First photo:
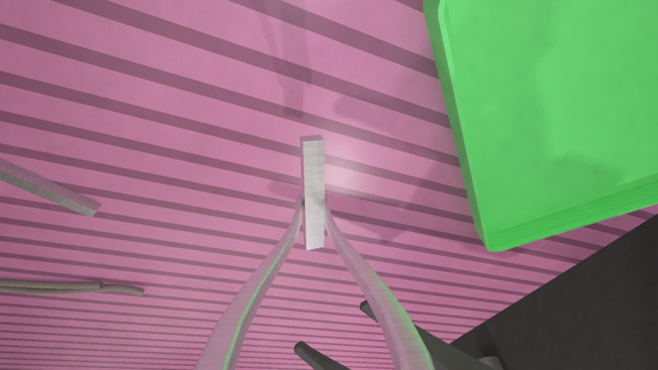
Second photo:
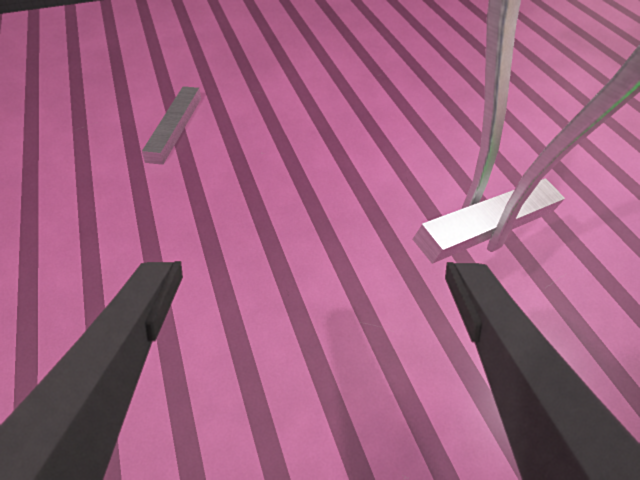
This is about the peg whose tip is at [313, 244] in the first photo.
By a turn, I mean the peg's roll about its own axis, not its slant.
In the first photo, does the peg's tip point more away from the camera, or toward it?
Away
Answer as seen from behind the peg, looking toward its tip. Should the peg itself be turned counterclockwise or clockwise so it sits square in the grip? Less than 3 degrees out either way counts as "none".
Clockwise
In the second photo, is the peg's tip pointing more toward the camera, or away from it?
Toward
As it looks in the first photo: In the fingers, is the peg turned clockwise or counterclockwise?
Counterclockwise
